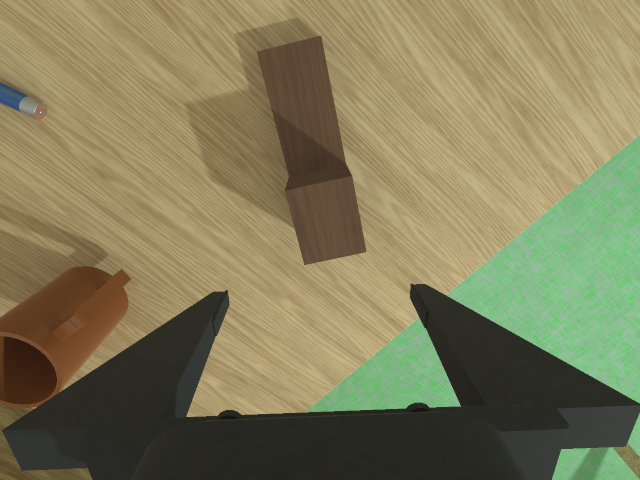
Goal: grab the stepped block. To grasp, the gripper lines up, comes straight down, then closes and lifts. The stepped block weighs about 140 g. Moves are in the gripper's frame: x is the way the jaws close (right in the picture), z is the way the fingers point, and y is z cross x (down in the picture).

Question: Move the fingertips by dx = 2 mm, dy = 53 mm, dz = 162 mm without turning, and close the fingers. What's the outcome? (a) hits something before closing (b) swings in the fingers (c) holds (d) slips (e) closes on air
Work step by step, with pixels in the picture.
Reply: Open fingertips: (281, 250) and (359, 248)
Their height above the table: 32 mm
Way in: clear.
The fingers overlap it by 31 mm from their tips.
They meet a corner or a slope.
That's too steep for friction to hold.
Answer: d

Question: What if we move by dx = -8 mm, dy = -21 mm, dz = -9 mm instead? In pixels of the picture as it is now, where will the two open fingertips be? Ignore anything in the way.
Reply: (187, 255) and (395, 248)

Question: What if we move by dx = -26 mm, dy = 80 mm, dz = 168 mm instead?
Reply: (252, 276) and (325, 274)

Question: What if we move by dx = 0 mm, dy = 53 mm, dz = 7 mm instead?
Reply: (247, 395) and (398, 389)
